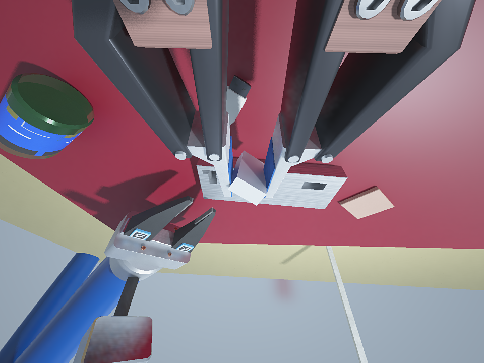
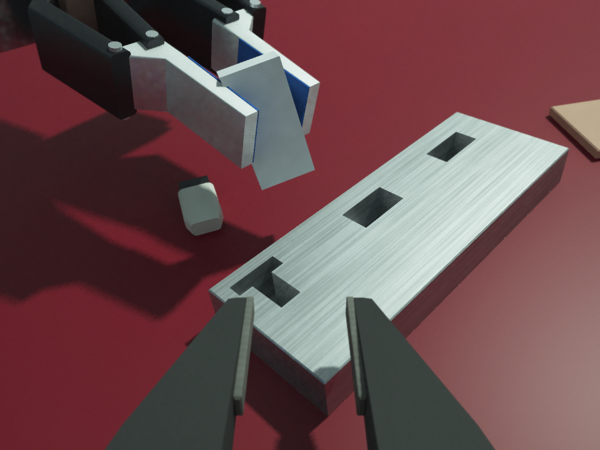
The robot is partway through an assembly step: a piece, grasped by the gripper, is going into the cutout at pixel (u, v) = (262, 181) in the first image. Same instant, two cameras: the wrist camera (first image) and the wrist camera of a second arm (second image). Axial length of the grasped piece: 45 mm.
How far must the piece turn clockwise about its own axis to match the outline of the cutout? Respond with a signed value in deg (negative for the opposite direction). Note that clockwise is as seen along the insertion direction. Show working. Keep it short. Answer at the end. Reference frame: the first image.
Across its tip, its midline runs from [240, 155] to [261, 168]
Matched to the cutout, that would run from [238, 160] to [263, 163]
So it's rolled about 29° clockwise
=> -29
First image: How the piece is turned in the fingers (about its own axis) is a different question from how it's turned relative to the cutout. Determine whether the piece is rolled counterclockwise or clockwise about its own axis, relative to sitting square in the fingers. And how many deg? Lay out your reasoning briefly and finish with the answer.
Across its tip, its midline runs from [240, 155] to [261, 168]
Square in the fingers, that would run from [238, 161] to [263, 162]
So it's rolled about 31° clockwise
=> 31° clockwise
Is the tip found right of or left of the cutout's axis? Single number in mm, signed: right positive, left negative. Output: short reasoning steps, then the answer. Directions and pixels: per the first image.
Tip at [250, 162], cutout at [262, 181]
Gap along the axis ≈ 9.2 mm
Pushed straight in, it lands at [251, 155]
Its miss has a component of 11.8 px left
Scale that way ≈ 1.02 px/mm
Offset = 11.8 / 1.02 = 11.6 mm
=> -11.6
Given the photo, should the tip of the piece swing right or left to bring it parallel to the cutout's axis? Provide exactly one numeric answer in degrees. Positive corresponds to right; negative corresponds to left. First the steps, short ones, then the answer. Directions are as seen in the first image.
Tip at [250, 162]
30 mm back along its center line: [248, 179]
If it were straight, that would be at [249, 187]
The difference has a component of 0.4 px left
At about 1.38 px/mm, that's 0.4 / 1.38 = 0.3 mm
Its back end leans asin(0.3 / 30) = 1° that way, so its tip points right
=> -1
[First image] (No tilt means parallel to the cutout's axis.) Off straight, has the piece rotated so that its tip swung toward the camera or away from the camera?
Away from the camera
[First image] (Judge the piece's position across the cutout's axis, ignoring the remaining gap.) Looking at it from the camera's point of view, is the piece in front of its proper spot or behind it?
front
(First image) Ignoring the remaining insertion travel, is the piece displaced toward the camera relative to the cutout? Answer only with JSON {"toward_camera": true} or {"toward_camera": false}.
{"toward_camera": true}
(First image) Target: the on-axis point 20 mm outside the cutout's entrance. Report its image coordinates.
[262, 196]
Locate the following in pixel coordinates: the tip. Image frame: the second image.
[285, 174]
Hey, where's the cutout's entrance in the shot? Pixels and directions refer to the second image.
[373, 206]
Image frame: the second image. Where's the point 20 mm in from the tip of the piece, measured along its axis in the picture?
[269, 128]
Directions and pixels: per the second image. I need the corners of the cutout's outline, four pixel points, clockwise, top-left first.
[342, 215], [379, 187], [403, 198], [366, 227]
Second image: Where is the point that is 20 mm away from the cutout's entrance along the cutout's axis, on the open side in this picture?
[373, 163]
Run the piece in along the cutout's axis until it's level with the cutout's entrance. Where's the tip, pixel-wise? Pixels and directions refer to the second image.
[287, 193]
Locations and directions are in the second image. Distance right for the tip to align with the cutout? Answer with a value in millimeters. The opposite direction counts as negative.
+33.2
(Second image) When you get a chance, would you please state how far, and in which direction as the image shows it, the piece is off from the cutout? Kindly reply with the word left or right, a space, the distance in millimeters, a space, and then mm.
left 33.2 mm
